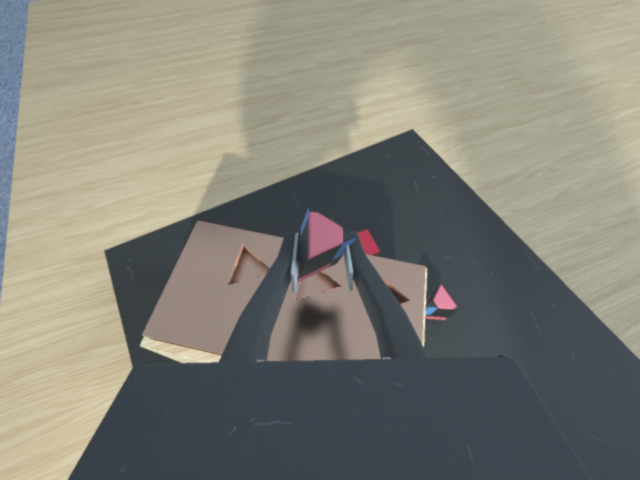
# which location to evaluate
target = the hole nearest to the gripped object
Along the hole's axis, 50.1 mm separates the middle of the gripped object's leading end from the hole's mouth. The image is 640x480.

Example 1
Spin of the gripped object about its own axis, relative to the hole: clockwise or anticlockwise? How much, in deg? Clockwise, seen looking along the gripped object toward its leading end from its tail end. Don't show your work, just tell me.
13° anticlockwise
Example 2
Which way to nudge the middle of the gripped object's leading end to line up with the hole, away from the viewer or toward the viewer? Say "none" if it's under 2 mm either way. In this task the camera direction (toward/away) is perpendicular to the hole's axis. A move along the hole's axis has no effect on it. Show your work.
Leading end at (309, 262), hole at (314, 280)
Gap along the axis ≈ 50.1 mm
Pushed straight in, it lands at (309, 291)
Its miss has a component of 10.9 px toward the viewer
Scale that way ≈ 1.27 px/mm
Offset = 10.9 / 1.27 = 8.6 mm
Answer: Away
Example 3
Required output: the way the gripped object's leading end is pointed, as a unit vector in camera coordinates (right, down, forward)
[-0.23, 0.44, 0.87]
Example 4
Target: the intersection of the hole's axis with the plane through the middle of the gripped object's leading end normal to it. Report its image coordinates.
(315, 249)
